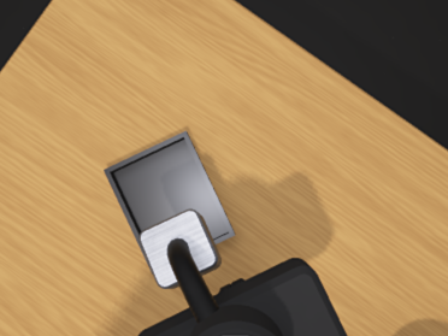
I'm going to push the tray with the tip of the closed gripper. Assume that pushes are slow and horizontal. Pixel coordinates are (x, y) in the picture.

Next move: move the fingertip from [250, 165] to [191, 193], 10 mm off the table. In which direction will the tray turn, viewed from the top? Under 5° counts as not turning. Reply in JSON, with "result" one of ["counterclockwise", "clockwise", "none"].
{"result": "none"}

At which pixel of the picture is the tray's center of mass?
[170, 202]

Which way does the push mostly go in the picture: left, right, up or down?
left
